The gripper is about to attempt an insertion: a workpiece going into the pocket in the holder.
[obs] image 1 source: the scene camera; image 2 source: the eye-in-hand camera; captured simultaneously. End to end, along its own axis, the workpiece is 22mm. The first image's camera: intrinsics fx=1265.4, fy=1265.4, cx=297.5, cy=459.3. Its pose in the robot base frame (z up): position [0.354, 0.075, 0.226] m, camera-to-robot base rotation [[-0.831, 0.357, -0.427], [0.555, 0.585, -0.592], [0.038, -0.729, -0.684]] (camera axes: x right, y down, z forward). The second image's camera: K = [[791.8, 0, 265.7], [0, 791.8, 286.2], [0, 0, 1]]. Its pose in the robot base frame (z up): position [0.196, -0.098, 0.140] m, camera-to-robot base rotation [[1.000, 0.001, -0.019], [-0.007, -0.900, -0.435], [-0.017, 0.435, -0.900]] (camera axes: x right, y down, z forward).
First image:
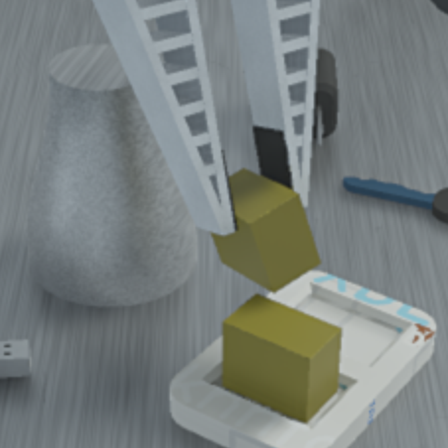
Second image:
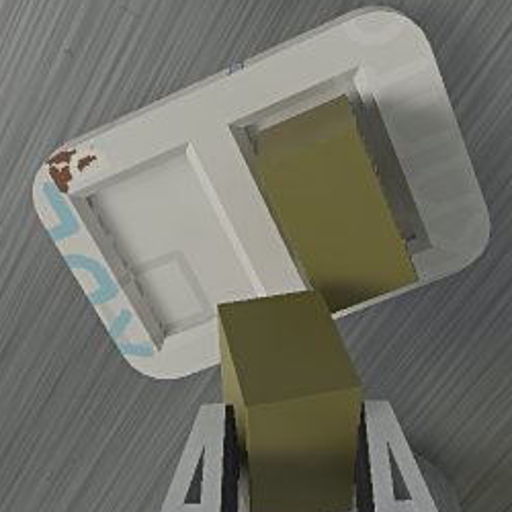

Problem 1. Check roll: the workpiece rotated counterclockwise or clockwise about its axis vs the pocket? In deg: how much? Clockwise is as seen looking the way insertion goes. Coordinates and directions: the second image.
22 deg clockwise
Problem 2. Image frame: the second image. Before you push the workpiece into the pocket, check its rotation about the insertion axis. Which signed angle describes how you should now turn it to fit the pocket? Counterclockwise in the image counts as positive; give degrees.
+22°
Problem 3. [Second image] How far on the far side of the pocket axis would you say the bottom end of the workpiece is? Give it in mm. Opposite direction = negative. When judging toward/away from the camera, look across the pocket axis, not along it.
6.8
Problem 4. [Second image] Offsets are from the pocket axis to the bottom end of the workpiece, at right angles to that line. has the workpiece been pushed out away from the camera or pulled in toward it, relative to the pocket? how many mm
pushed out away from the camera, 6.8 mm
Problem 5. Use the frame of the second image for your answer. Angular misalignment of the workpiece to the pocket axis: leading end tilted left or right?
left
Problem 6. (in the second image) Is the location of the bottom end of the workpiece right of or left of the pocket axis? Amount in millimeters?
18.9 mm right
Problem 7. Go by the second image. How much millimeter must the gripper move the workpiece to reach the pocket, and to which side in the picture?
18.9 mm to the left
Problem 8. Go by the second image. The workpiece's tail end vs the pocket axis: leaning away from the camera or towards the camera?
away
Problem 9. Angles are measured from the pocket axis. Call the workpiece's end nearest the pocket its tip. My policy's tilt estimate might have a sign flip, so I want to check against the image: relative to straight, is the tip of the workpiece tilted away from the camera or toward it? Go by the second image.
The tip is tilted toward the camera.
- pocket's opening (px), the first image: (339, 322)
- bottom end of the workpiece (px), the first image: (270, 263)
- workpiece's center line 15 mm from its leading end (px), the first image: (254, 217)
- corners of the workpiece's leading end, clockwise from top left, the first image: (221, 263), (267, 235), (321, 264), (274, 294)
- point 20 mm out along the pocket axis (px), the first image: (344, 264)
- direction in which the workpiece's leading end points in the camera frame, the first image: [0.27, 0.73, 0.63]
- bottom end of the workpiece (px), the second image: (269, 359)
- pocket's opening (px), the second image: (173, 254)
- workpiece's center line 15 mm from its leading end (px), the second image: (291, 427)
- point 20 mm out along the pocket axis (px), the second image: (158, 304)
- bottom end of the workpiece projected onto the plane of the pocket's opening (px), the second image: (270, 303)
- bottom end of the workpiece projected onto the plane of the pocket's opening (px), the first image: (269, 323)
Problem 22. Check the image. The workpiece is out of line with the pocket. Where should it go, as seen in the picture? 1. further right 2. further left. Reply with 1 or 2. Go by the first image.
1
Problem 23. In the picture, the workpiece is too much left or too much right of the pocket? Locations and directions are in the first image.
Too much left
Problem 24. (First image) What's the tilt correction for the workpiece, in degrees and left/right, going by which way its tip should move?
18° left
